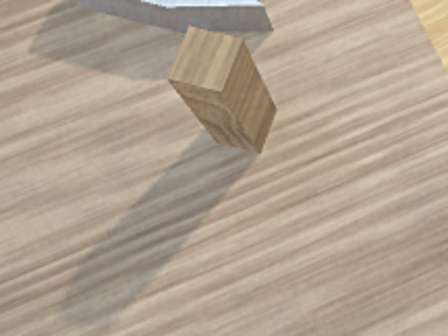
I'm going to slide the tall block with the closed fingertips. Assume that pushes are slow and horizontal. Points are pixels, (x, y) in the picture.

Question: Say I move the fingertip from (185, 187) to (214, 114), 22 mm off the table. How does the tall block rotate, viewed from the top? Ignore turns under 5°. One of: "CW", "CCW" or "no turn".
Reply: CW
